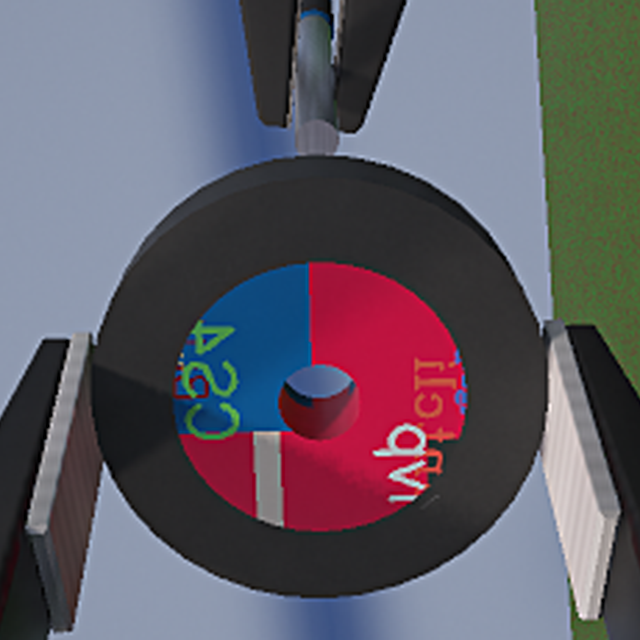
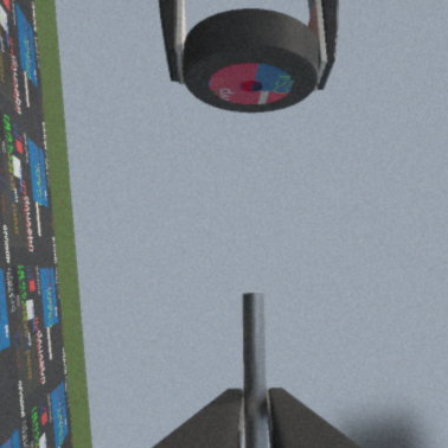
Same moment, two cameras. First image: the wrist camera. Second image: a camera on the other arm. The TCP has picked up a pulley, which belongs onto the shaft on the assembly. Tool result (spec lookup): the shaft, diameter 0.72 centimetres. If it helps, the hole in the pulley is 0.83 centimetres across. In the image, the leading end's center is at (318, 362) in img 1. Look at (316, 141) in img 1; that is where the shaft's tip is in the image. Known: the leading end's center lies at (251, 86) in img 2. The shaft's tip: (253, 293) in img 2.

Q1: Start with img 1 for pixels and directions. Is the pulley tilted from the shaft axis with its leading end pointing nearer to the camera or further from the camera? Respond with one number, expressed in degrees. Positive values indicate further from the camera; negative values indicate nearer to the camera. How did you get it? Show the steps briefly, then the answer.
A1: Leading end at (318, 362)
10 mm back along its center line: (319, 399)
If it were straight, that would be at (320, 414)
The difference has a component of 13.4 px nearer to the camera
At about 8.25 px/mm, that's 13.4 / 8.25 = 1.6 mm
Its tail end leans asin(1.6 / 10) = 9° that way, so its leading end points further from the camera
Answer: 9
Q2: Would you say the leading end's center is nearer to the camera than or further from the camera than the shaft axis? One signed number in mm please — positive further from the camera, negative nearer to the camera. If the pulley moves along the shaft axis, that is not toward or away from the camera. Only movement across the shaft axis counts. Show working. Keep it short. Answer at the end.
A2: Img 1: leading end at (318, 362), shaft at (316, 141)
Img 2: leading end at (251, 86), shaft at (253, 293)
Let g be the gap along the axis, d the offset away from img 1's camera, and s the offset to the right in img 1
s ≈ -0.6 mm
In img 1 it looks 23.7 mm out along the axis: 0.35 g + 0.94 d = 23.7
In img 2 it looks 71.9 mm out along the axis: 1.0 g - 0.09 d + 0.01 s = 71.9
Solving: g = 71.8 mm, d = -1.5 mm
Answer: -1.5
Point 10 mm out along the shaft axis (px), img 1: (317, 164)
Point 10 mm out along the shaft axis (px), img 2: (252, 263)
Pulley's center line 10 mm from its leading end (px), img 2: (251, 56)
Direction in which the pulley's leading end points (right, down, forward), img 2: [0.00, 1.00, 0.04]
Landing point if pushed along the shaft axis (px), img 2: (255, 293)
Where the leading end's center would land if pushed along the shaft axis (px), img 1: (313, 130)
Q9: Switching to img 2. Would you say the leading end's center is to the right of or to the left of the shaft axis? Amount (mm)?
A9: 0.8 mm right
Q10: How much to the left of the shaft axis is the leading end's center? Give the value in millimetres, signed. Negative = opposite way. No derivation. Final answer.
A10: -0.8
